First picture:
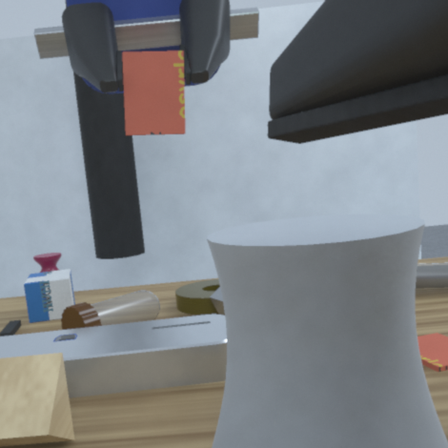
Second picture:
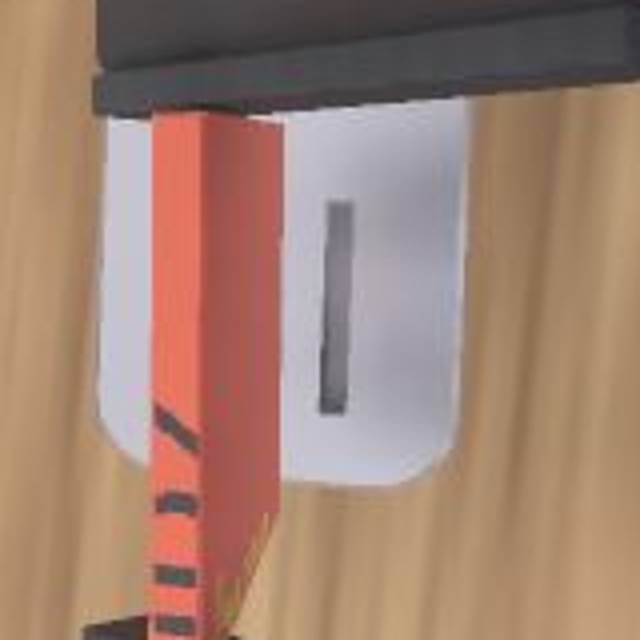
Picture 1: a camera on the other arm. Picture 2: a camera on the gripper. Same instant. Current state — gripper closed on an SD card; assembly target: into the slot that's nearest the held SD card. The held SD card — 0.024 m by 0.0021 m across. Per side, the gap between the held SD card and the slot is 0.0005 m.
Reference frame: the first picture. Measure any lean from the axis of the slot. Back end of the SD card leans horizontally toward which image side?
Right

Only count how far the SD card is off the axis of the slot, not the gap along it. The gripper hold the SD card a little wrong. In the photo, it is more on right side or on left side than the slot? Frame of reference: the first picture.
Left side

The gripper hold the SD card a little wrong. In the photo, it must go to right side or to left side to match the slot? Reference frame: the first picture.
Right side
